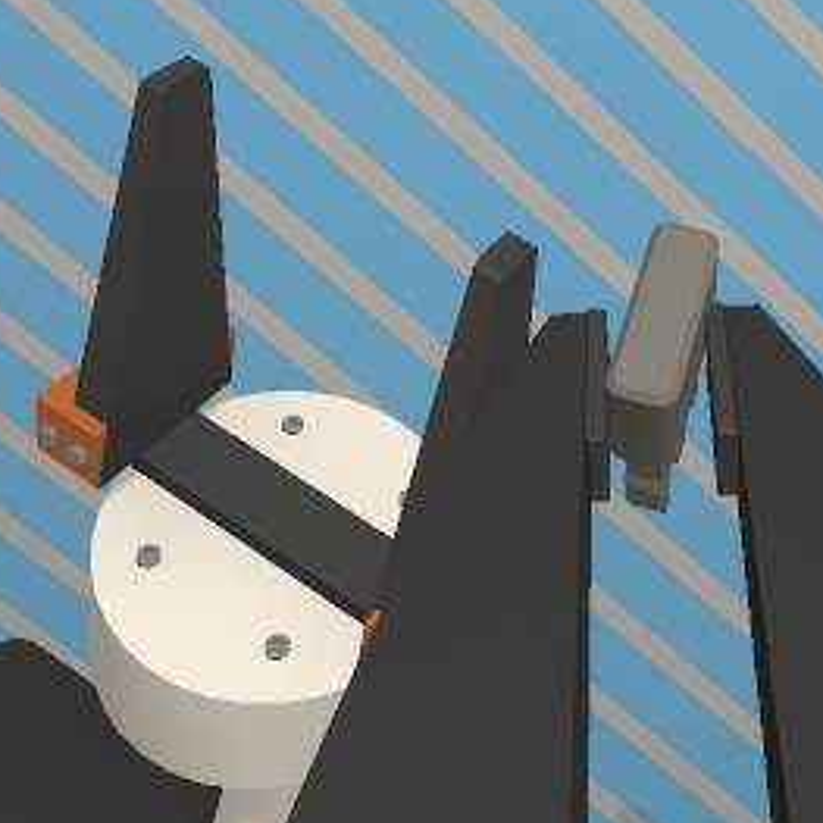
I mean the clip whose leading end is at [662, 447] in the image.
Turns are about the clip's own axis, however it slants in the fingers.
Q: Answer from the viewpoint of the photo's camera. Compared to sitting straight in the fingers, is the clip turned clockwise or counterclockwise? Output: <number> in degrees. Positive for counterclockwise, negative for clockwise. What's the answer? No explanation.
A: -17.4
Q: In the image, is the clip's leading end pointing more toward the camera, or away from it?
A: Away
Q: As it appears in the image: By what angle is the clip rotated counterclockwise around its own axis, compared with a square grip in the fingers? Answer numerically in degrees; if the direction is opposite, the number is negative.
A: -17.4
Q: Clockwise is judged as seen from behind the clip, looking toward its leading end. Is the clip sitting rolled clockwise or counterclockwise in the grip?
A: Clockwise
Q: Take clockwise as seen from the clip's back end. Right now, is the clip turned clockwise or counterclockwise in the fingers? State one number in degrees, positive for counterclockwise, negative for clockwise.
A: -17.4
